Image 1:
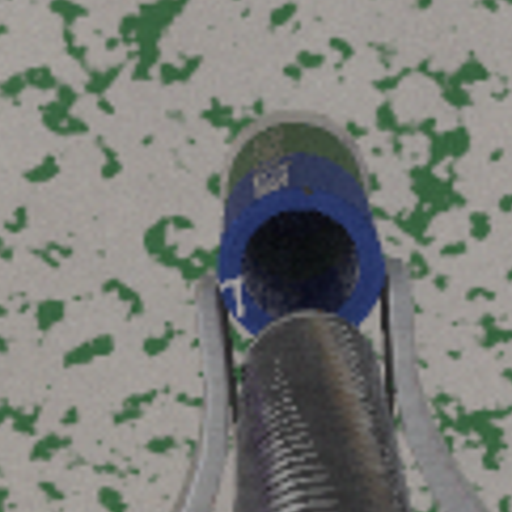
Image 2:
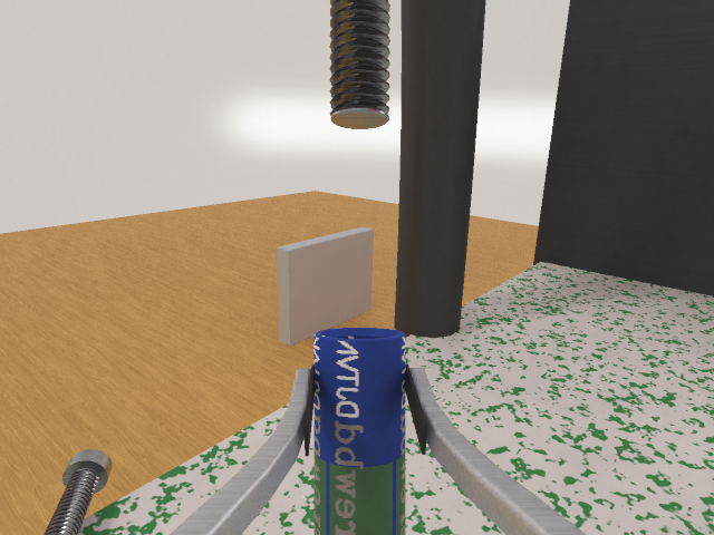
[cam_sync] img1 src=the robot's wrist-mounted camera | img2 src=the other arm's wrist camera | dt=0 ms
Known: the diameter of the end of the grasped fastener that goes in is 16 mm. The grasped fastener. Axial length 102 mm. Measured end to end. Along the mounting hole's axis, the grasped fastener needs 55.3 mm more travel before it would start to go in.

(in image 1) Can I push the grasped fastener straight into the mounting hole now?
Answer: Yes. It's lined up and straight, so push it straight in.
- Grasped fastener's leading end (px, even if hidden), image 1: (309, 375)
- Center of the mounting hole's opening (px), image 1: (300, 269)
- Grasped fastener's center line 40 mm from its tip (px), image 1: (320, 497)
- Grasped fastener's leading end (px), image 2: (359, 121)
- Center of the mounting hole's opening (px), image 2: (359, 332)
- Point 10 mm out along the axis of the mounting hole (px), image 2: (359, 294)
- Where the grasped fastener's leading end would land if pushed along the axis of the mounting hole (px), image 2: (359, 332)
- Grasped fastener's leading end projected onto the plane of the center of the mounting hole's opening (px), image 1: (301, 267)

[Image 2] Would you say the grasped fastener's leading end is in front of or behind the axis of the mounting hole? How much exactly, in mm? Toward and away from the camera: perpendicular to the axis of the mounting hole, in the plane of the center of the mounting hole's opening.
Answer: Behind, 0.4 mm
